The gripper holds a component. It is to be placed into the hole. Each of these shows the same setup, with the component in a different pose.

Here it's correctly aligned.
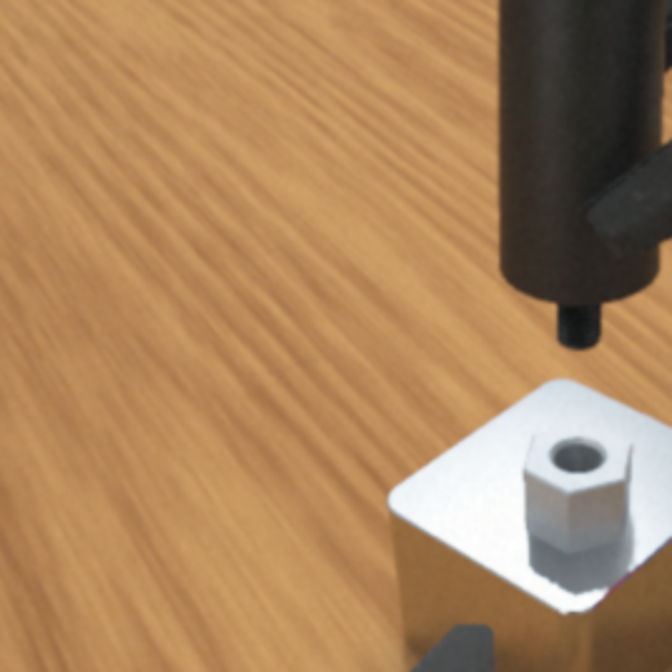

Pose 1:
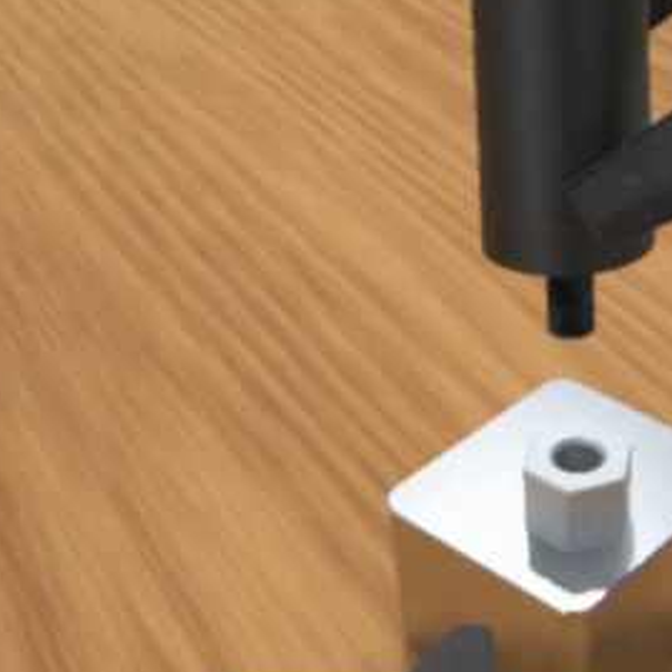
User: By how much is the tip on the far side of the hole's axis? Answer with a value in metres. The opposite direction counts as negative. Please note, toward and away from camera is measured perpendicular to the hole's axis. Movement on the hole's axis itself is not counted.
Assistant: -0.0092
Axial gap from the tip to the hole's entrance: 0.0268 m

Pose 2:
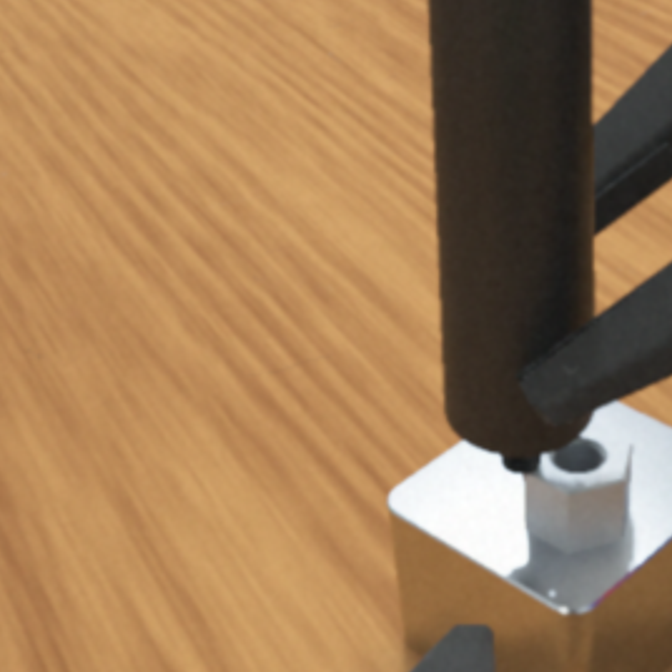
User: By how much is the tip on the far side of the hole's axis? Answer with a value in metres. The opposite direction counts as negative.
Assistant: -0.0019
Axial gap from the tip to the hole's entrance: 0.0005 m

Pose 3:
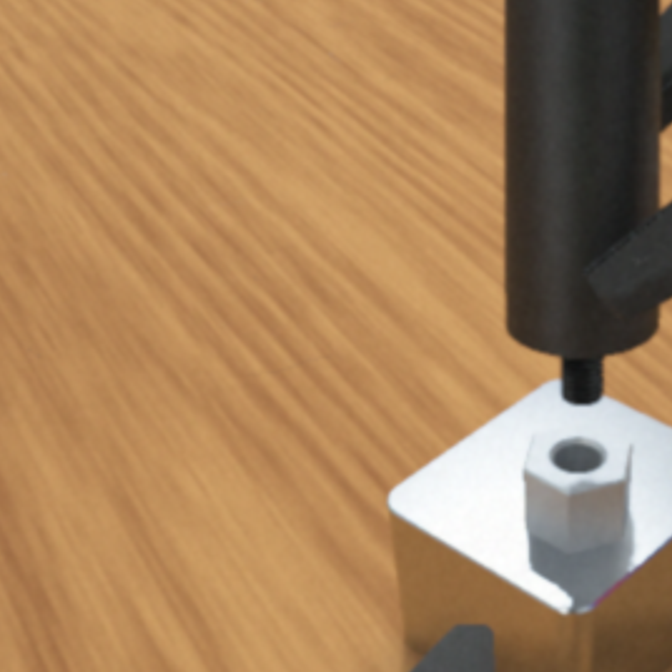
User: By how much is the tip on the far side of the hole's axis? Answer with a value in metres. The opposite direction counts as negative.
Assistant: 0.0002
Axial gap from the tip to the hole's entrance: 0.0100 m

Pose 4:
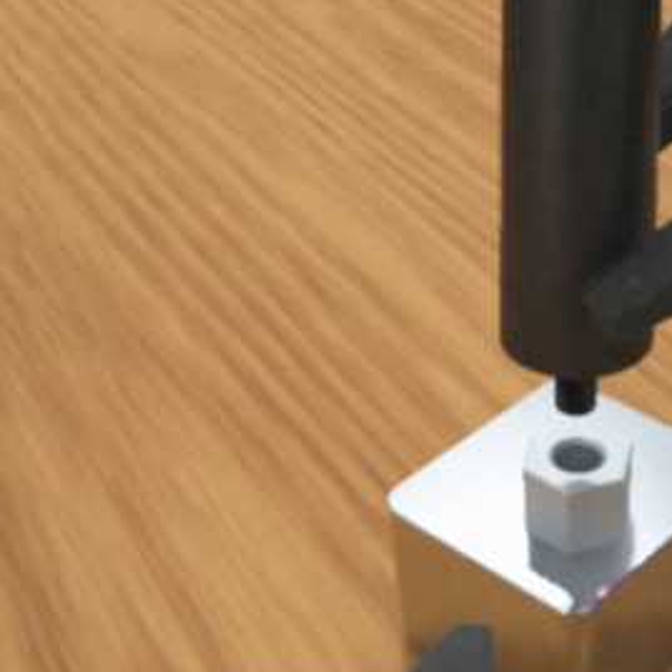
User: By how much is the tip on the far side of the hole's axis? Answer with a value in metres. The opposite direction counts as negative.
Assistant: -0.0003
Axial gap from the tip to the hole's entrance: 0.0089 m

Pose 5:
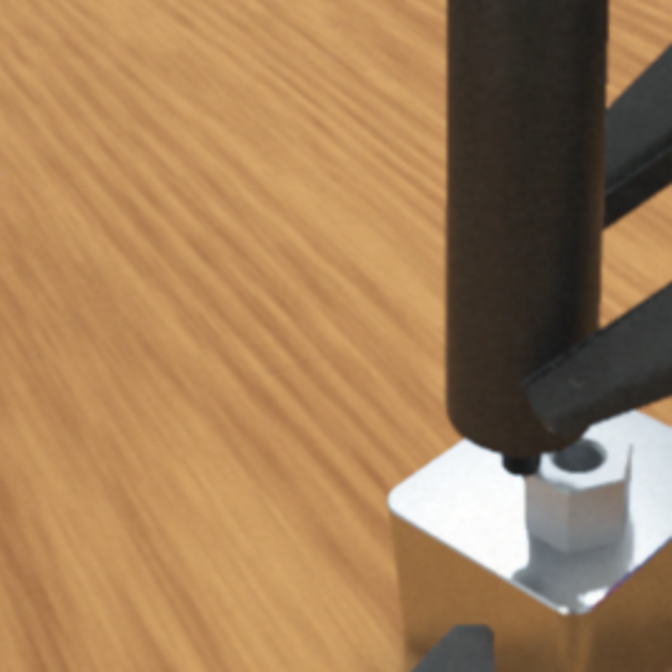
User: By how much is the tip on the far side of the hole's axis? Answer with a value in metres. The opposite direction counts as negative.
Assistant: -0.0024
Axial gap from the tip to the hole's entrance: 0.0005 m

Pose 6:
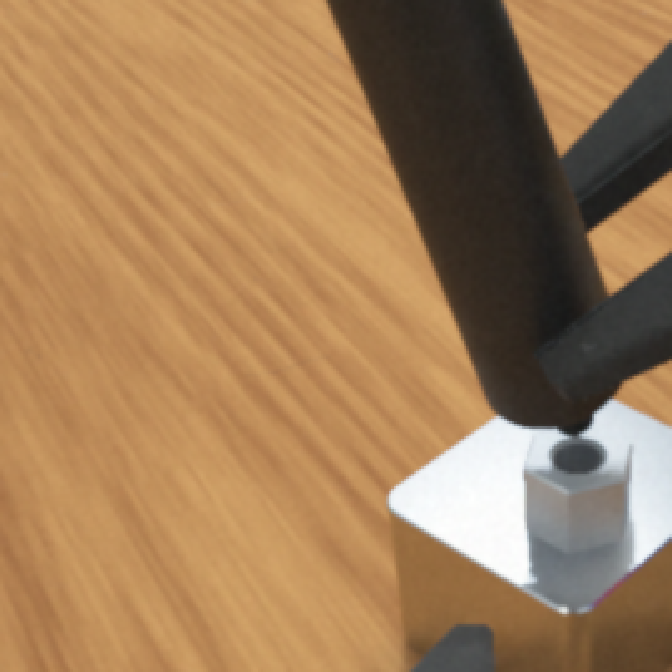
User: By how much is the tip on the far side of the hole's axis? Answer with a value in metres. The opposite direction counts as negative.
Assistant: 0.0036
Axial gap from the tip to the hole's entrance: 0.0032 m

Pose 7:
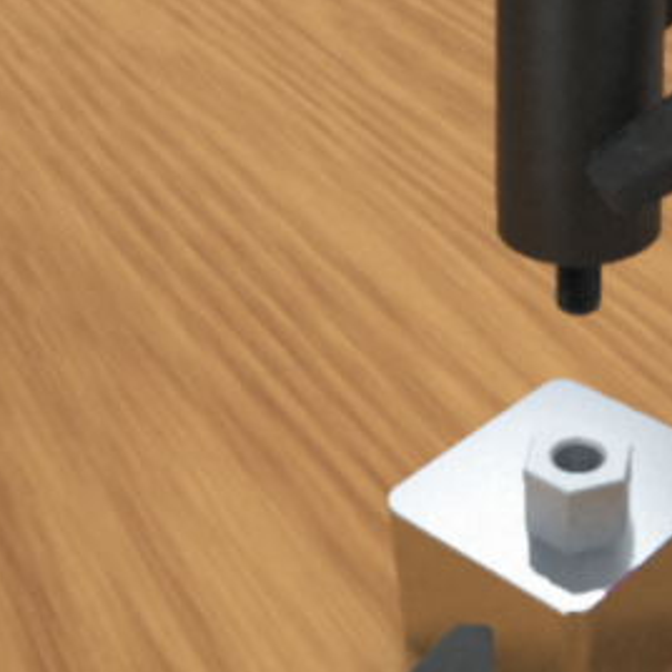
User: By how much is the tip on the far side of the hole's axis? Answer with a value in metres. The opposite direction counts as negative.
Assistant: 0.0000
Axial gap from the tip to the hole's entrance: 0.0246 m
